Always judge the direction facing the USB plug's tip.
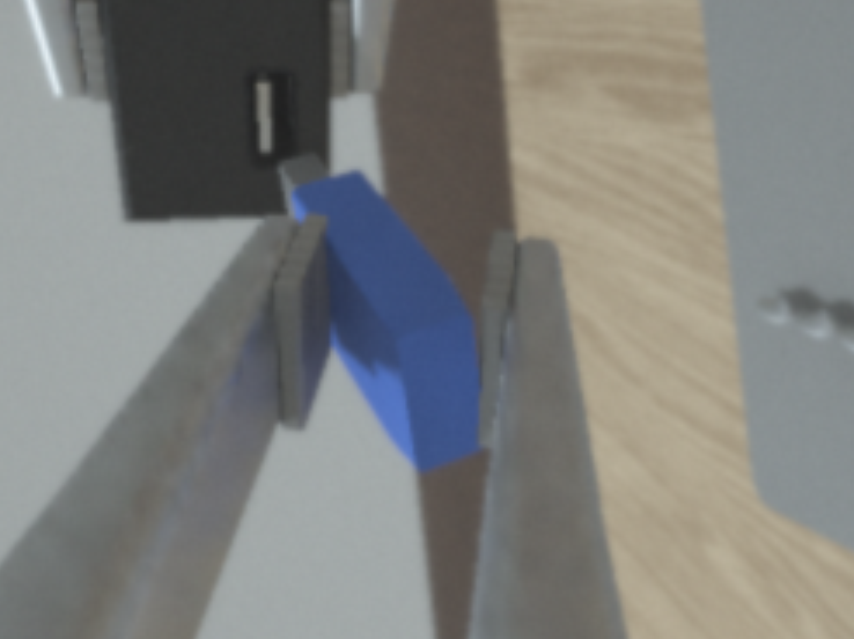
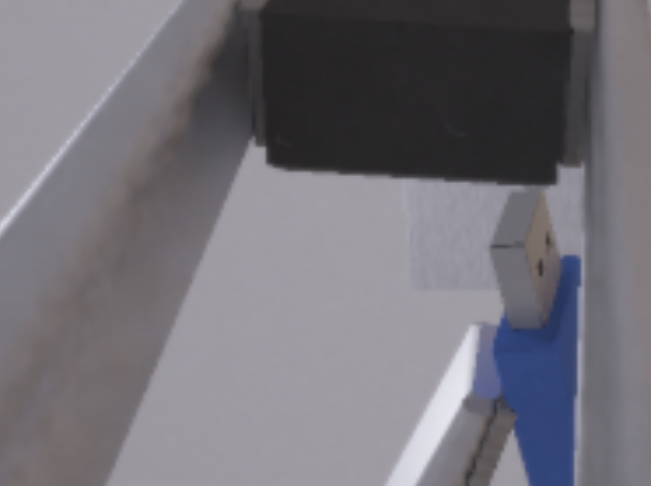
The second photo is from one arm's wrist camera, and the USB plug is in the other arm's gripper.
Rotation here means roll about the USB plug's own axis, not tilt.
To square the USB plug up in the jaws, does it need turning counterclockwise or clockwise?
Counterclockwise

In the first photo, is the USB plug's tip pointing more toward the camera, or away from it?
Away

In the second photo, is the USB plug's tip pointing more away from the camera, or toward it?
Toward
